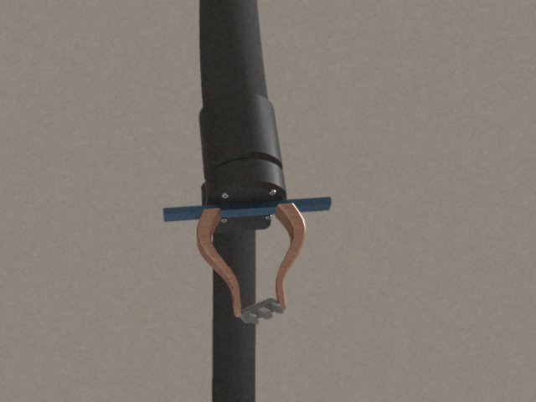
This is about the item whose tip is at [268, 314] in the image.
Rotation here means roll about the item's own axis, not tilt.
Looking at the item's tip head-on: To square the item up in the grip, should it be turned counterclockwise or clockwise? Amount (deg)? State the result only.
clockwise, 18°
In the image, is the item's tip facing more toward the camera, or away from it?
toward
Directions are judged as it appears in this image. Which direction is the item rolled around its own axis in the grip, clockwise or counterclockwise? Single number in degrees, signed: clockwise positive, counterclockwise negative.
-18
